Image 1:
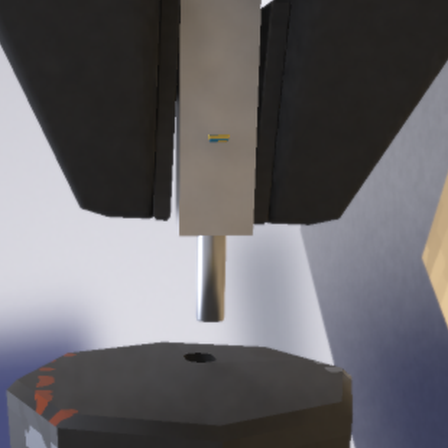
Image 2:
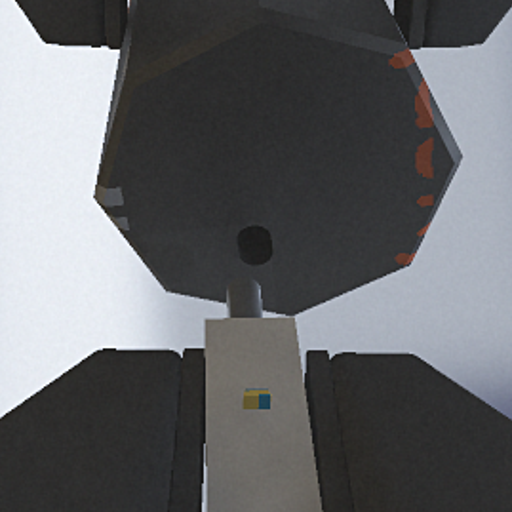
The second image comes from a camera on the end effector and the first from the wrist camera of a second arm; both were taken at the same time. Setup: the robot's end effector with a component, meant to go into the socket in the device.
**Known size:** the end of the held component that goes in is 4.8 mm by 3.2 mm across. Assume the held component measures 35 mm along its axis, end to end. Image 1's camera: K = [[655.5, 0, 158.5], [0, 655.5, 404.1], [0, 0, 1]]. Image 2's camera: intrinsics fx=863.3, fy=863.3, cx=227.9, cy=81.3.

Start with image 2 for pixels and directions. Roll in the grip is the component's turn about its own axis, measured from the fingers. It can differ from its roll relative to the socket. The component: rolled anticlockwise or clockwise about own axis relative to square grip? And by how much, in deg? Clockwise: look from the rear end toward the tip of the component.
0°
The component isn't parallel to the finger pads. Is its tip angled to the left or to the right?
left
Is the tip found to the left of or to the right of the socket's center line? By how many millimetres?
left, 2 mm
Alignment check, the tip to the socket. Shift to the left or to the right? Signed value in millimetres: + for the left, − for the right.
-2
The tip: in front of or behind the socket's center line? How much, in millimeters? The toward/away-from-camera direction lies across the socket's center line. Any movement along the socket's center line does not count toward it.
behind, 3 mm
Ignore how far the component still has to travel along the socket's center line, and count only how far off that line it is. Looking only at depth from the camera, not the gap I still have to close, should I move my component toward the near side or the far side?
Toward the near side.
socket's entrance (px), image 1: [199, 357]
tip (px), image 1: [209, 319]
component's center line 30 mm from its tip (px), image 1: [214, 25]
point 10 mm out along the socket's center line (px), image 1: [200, 267]
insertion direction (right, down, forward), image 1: [0.00, 0.96, 0.29]
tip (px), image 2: [243, 294]
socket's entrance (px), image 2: [255, 245]
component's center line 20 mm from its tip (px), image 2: [255, 475]
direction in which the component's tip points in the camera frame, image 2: [-0.03, -0.47, 0.88]
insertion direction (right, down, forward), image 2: [-0.03, -0.47, 0.88]
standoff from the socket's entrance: 4 mm
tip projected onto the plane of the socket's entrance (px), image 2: [241, 268]
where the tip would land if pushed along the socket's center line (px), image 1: [209, 352]
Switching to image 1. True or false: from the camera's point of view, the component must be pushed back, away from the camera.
False
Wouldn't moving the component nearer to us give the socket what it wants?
Yes
